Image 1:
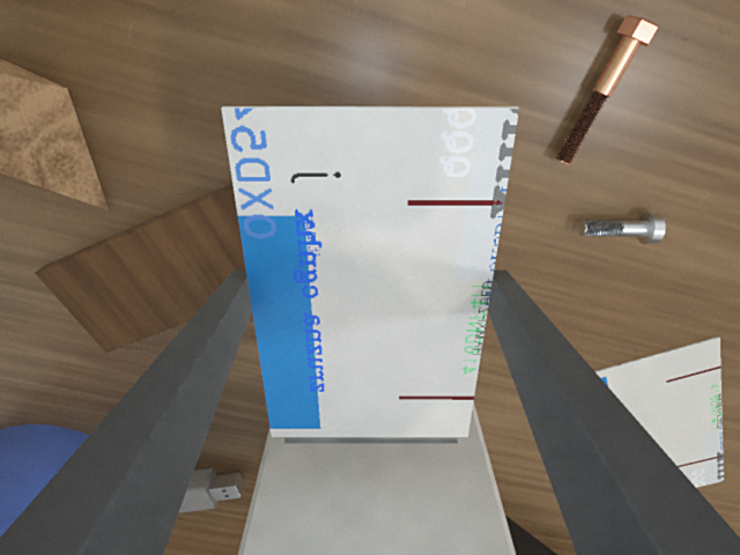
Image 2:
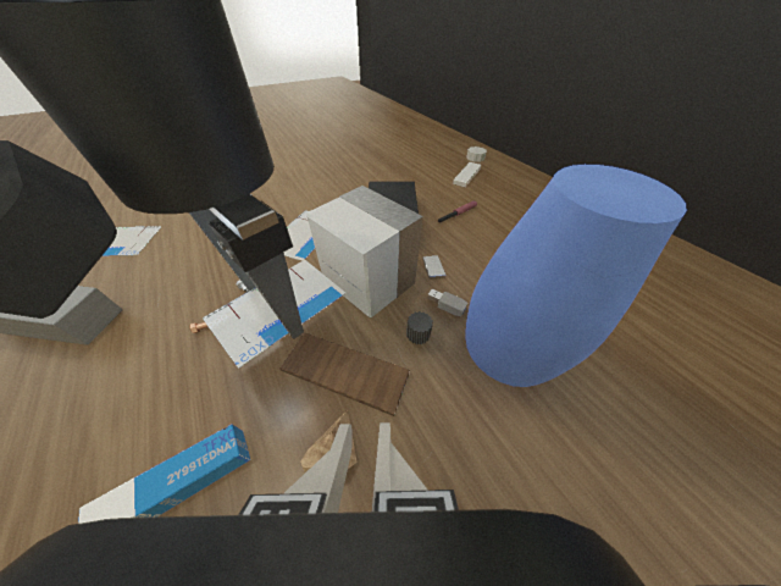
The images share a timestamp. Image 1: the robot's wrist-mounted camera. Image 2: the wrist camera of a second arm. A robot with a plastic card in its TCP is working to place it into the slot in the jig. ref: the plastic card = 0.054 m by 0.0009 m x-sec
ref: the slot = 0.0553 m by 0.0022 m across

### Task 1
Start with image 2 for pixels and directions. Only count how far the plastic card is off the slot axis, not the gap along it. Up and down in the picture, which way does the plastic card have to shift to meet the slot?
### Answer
Down
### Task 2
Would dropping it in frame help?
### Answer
Yes
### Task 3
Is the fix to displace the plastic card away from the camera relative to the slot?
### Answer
Yes
